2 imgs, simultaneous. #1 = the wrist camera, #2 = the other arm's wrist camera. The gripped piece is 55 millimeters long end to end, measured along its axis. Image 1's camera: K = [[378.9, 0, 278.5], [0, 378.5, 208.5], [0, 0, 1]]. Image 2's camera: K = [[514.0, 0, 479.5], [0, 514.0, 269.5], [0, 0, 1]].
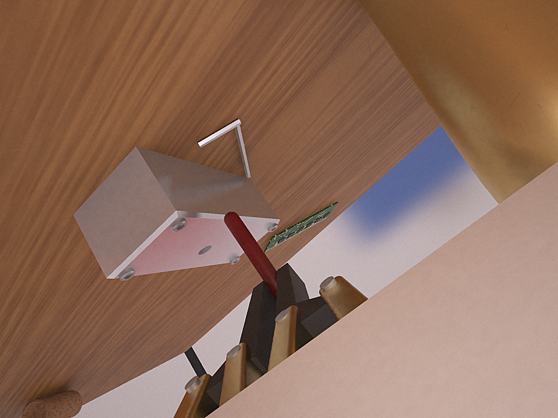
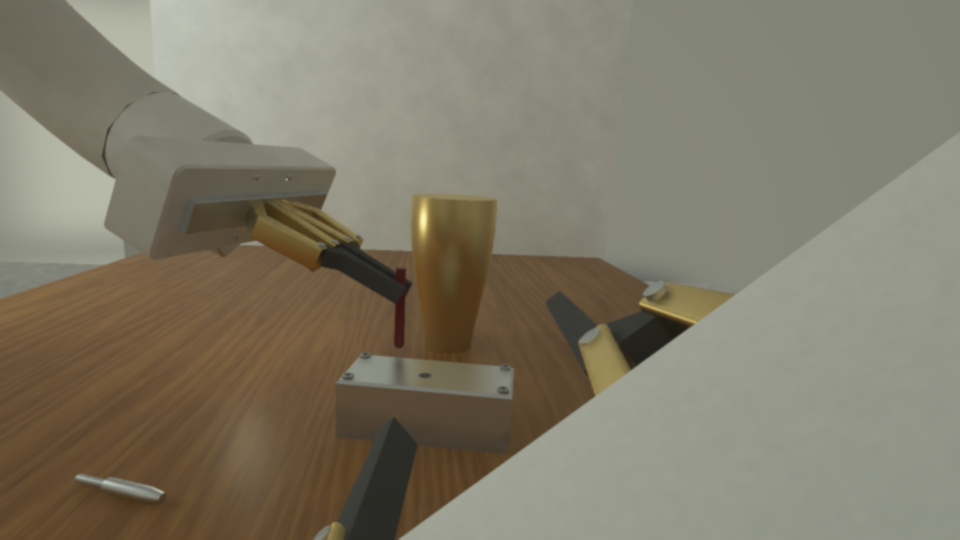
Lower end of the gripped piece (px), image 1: (227, 213)
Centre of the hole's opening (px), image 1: (205, 250)
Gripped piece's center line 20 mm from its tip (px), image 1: (252, 250)
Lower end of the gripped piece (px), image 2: (399, 348)
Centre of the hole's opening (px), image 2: (425, 375)
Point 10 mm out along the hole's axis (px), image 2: (425, 359)
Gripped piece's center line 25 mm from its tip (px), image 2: (399, 312)
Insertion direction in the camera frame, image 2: [-0.06, 0.98, 0.20]
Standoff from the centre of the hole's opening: 3.4 mm
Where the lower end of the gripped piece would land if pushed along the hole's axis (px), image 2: (398, 353)
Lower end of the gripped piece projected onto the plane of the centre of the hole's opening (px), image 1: (223, 207)
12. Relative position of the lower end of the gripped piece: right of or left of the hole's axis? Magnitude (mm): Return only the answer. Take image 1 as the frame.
18.4 mm right
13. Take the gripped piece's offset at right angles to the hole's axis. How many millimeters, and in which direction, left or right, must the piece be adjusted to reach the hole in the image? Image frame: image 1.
18.4 mm, left
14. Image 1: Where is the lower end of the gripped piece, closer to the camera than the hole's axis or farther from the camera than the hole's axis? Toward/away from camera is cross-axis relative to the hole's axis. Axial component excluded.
Closer
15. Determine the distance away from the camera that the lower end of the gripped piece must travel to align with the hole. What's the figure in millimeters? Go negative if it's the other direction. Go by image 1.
36.5
